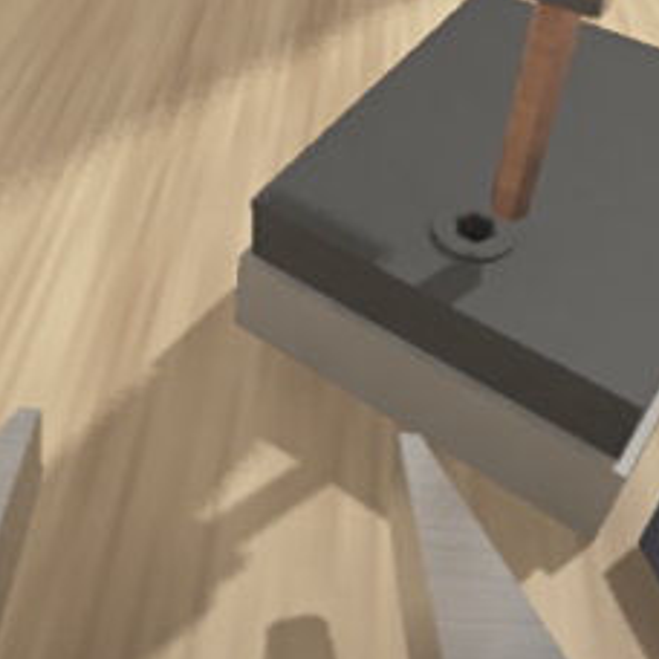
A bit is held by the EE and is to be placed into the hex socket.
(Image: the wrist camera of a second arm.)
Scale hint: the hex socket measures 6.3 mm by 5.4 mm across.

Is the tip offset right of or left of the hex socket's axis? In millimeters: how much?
right, 4.1 mm
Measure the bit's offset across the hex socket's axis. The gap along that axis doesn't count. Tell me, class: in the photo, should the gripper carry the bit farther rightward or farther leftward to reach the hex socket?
It should carry it farther leftward.
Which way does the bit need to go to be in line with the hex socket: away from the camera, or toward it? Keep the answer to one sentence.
It needs to go away from the camera.
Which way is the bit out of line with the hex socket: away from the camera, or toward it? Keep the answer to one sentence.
It is out of line toward the camera.
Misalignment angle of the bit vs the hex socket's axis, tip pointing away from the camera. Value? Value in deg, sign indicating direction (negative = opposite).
1
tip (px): (508, 209)
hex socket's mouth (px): (474, 226)
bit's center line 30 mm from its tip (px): (551, 37)
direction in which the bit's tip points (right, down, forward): [0.02, 0.70, 0.71]
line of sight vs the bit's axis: 45°
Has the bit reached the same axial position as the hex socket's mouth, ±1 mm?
no
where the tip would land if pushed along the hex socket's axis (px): (499, 246)
